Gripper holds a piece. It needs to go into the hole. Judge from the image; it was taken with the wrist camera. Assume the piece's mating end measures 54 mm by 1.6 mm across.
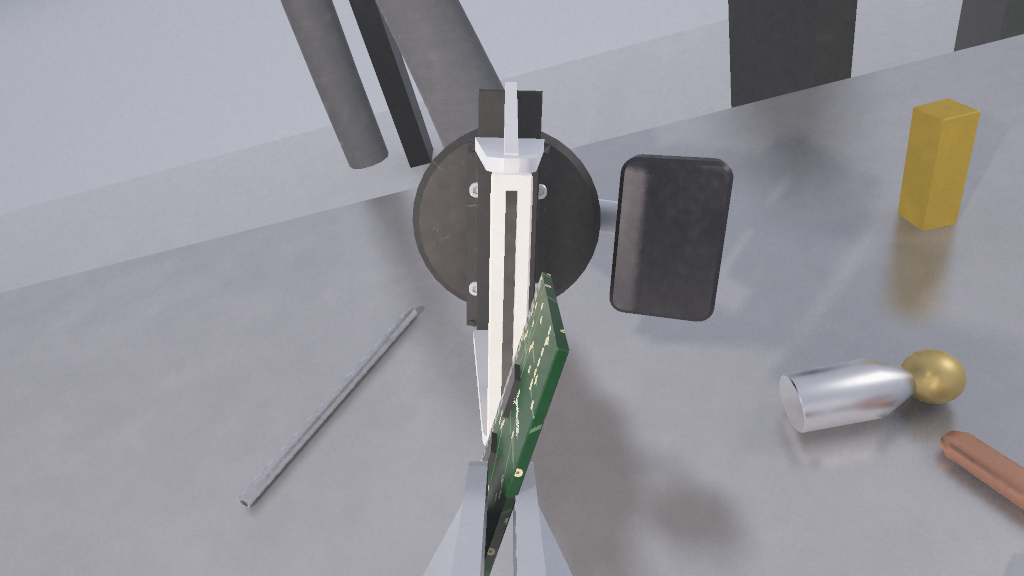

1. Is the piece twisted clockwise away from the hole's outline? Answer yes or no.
Yes
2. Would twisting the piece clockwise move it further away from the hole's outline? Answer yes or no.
Yes
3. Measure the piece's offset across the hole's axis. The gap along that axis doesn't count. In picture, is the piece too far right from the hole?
No
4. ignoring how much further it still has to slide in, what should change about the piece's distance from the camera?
make it closer
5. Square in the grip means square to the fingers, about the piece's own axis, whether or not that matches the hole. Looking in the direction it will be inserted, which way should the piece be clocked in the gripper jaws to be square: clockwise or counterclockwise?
Counterclockwise
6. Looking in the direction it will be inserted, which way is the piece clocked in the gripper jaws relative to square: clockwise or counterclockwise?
Clockwise
